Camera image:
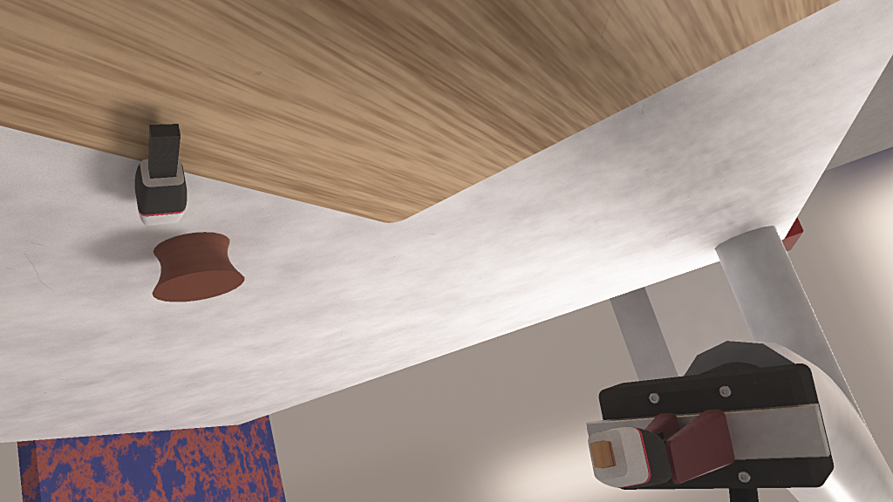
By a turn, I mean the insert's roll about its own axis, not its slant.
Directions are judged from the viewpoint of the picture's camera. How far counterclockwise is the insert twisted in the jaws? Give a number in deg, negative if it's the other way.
+8
